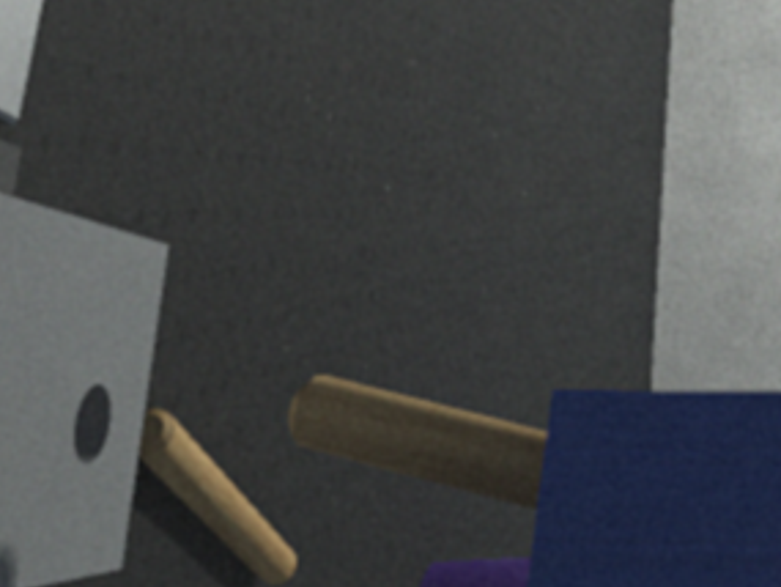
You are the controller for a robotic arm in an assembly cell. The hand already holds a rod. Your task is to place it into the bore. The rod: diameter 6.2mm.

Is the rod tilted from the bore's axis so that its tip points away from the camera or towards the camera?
away

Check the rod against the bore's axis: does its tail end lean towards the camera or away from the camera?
towards

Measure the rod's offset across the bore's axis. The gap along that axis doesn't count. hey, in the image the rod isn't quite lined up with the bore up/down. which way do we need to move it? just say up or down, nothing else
down

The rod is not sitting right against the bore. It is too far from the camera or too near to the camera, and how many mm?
Too far from the camera, by 3 mm.

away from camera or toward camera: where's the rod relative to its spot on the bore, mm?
away from camera, 3 mm

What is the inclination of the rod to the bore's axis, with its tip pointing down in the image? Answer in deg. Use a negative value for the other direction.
-9

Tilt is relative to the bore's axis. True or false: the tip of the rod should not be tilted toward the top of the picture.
True
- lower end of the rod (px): (301, 408)
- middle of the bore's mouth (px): (92, 423)
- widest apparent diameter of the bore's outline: 81 px
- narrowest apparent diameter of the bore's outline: 35 px
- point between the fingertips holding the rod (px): (676, 463)
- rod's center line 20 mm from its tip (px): (513, 463)
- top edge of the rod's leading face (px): (308, 384)
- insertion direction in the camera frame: [-0.99, -0.05, 0.09]
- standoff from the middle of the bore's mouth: 17 mm
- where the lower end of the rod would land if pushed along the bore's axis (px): (114, 394)
